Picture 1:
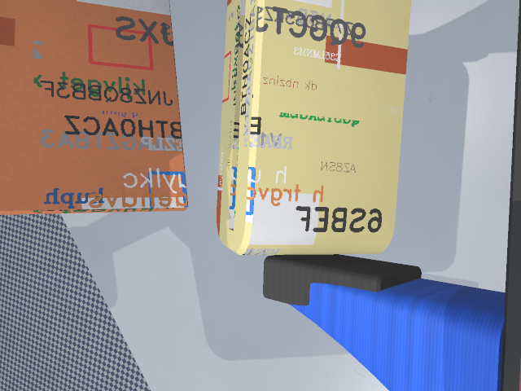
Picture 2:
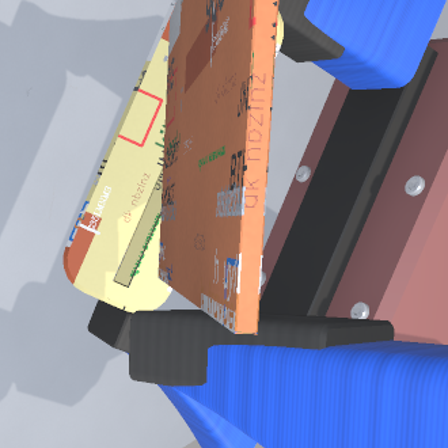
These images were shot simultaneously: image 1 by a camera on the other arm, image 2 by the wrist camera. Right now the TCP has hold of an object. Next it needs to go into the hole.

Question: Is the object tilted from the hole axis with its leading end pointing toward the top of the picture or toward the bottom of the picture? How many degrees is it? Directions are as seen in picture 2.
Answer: up, 4°

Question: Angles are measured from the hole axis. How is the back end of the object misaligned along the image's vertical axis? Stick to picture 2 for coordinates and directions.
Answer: Tilted down

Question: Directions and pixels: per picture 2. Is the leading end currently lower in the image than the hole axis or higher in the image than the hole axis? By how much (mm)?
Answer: higher, 3.0 mm

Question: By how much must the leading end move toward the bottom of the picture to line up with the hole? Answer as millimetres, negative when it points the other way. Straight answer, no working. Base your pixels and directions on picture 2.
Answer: 3.0

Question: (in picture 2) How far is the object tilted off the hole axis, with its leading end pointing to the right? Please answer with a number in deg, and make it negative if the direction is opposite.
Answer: -3

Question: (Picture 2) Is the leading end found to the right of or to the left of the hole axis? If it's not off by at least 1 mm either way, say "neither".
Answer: neither

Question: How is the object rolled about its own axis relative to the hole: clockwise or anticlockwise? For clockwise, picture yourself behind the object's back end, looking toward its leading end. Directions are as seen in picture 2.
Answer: anticlockwise

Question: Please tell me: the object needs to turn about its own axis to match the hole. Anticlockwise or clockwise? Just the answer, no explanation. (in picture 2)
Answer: clockwise

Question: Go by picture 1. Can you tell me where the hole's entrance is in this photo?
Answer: (237, 108)

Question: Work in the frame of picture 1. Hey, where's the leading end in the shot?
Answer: (176, 92)

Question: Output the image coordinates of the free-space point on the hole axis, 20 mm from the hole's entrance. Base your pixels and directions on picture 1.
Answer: (144, 99)

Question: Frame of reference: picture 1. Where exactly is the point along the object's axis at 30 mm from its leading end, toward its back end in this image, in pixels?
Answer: (19, 79)

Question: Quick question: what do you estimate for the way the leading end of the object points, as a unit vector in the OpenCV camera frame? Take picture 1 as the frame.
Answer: [0.92, -0.01, 0.40]

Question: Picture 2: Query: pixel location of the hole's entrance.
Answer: (169, 174)

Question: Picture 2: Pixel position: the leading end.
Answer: (169, 151)

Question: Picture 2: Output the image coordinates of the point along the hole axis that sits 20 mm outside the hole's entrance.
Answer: (175, 161)

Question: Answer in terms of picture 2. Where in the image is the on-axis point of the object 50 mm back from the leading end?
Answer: (208, 117)

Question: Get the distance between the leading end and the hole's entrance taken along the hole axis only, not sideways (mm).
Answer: 13.2 mm

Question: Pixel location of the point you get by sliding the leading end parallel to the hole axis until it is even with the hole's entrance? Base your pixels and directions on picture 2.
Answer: (165, 161)

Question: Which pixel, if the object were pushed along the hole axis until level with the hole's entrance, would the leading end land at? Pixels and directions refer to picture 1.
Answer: (235, 99)

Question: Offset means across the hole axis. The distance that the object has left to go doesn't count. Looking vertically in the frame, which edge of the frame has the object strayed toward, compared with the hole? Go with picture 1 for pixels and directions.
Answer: The top edge

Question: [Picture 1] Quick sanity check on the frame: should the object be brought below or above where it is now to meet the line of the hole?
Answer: Below
